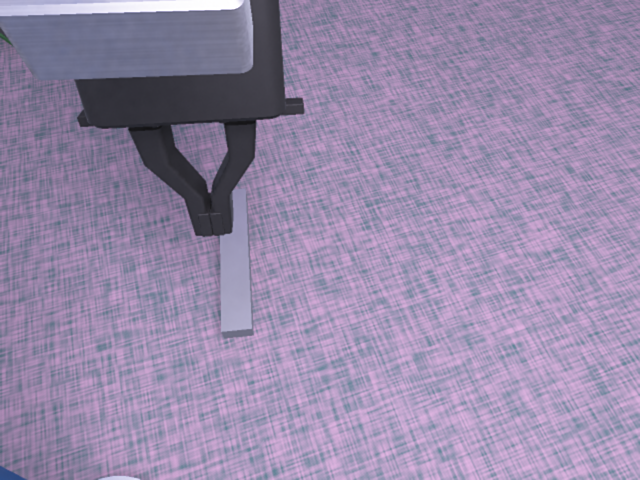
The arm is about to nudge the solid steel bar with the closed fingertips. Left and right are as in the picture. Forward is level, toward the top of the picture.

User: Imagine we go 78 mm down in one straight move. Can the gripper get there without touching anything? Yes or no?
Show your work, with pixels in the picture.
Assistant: Path of the gripper's tip: (214, 224) to (232, 279)
Height above the table: 114 mm to 36 mm
Nothing is in the way.
Answer: Yes
